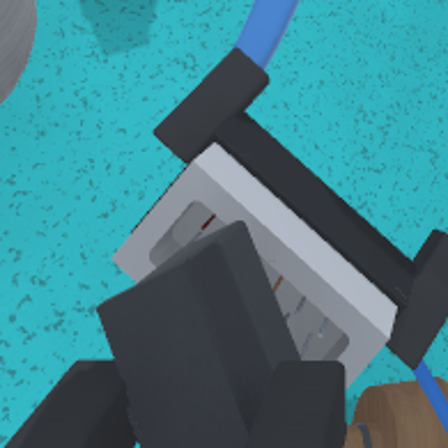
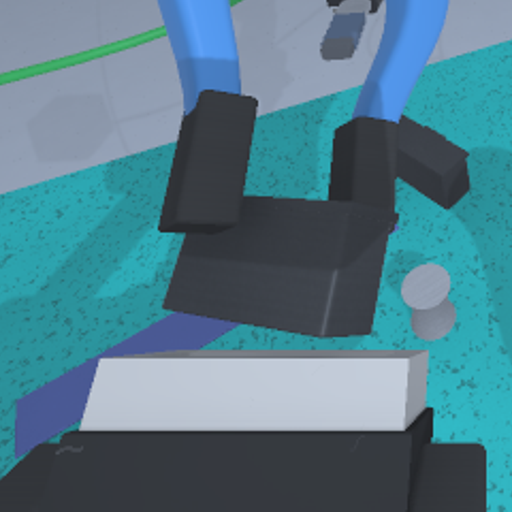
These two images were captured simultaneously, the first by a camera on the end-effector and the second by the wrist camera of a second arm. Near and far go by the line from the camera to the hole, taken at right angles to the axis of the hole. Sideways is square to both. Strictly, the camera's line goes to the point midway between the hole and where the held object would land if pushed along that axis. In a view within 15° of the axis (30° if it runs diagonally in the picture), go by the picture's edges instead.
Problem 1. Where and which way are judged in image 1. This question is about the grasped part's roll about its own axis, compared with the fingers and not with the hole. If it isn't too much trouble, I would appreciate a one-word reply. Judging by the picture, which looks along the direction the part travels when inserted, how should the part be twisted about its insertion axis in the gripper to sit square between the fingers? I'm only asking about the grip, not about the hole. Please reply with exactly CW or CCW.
CW
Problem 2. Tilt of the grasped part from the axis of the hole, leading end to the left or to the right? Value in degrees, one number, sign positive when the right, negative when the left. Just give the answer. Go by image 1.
+5
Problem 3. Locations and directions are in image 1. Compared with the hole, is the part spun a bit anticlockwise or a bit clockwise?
clockwise
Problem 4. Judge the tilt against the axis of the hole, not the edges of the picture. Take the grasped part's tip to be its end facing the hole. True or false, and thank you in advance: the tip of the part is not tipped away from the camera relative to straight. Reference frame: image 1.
False
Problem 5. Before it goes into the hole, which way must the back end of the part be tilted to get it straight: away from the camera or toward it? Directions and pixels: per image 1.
The back end must be tilted 4° away from the camera.
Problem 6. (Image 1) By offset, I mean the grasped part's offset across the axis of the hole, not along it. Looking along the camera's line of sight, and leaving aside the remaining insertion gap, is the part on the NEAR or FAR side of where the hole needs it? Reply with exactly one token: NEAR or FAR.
FAR
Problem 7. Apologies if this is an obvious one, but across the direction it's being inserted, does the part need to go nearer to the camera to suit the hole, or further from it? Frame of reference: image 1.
nearer
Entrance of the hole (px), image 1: (247, 298)
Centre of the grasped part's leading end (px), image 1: (251, 338)
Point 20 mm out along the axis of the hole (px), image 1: (196, 378)
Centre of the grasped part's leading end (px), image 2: (264, 321)
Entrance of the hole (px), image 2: (281, 353)
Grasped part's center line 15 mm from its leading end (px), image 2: (286, 234)
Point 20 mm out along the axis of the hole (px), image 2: (301, 233)
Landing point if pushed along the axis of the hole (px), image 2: (258, 353)
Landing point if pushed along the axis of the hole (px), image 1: (261, 320)
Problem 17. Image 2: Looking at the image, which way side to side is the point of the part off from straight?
Left
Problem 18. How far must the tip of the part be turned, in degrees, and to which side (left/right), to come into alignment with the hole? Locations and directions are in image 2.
4 degrees, right
